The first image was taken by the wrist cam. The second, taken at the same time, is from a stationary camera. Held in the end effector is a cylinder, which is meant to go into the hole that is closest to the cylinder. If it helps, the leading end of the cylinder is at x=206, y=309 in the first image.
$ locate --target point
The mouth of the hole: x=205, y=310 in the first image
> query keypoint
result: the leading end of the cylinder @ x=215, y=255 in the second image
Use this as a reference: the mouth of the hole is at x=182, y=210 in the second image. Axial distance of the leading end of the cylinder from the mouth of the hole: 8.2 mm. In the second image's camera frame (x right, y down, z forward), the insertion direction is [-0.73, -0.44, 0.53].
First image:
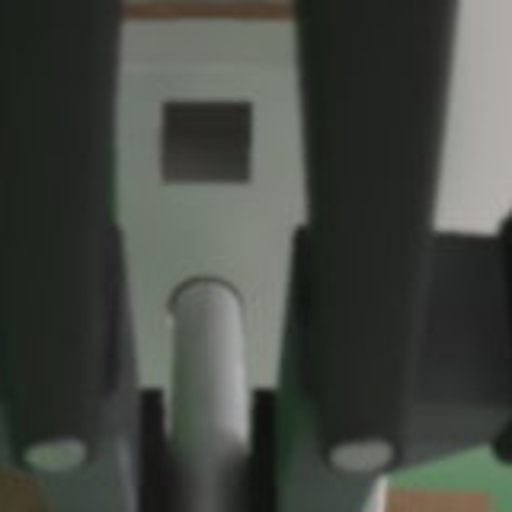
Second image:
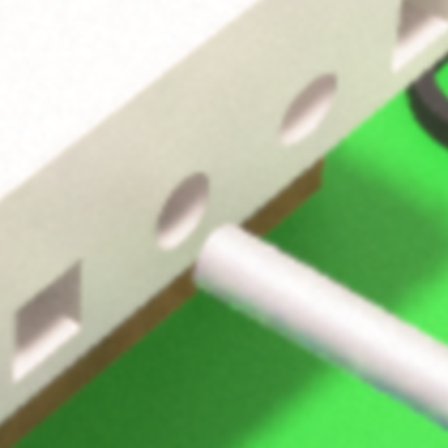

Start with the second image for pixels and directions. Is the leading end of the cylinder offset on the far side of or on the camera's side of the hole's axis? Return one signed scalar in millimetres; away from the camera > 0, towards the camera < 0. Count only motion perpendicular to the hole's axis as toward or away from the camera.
-2.4

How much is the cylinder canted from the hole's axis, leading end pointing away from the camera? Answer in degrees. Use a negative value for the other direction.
-1

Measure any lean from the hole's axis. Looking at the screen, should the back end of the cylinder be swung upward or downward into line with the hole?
downward

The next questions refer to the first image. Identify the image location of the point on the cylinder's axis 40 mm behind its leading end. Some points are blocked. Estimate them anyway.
x=207, y=458

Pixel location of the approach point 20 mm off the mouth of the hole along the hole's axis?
x=204, y=367

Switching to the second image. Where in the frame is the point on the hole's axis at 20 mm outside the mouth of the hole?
x=307, y=288

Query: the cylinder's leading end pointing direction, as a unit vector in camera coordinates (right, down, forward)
[-0.75, -0.42, 0.51]

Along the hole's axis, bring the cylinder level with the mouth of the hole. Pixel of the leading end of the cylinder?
x=164, y=223

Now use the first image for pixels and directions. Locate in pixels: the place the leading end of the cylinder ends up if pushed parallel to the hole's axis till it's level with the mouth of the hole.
x=206, y=287

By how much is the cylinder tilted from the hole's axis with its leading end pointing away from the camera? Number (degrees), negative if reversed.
-2

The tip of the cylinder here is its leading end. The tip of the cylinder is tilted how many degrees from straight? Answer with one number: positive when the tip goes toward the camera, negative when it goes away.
+2°

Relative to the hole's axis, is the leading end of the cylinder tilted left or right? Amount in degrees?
0°
